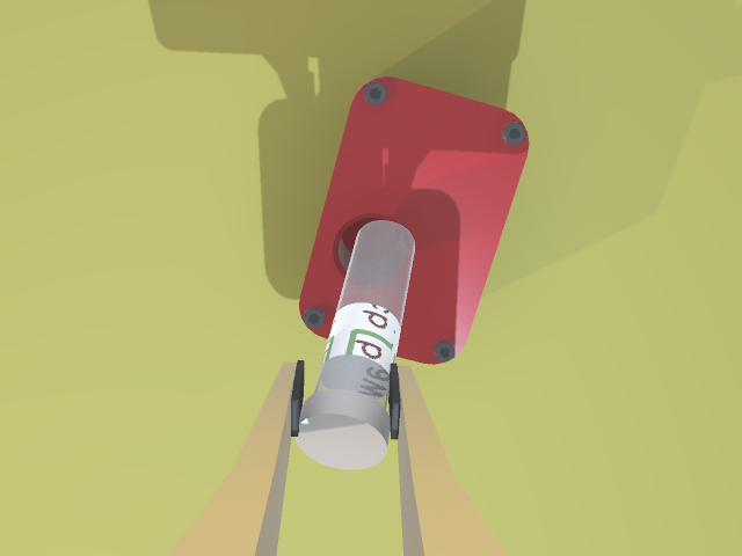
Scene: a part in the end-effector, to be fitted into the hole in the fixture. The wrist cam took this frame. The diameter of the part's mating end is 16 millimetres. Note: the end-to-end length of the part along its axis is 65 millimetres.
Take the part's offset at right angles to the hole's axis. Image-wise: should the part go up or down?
Down

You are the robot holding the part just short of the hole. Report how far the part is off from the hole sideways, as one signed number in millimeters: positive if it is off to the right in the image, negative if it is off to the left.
+3.7 mm

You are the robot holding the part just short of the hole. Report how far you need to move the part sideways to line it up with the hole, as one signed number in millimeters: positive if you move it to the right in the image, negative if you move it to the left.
-3.7 mm

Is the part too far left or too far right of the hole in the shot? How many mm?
Right, 3.7 mm

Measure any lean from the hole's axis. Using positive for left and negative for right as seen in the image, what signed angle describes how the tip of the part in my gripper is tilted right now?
-10°

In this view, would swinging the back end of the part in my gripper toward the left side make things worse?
Yes

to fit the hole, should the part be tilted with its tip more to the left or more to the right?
left

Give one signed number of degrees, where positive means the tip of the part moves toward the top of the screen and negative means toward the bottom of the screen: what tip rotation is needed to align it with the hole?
-27
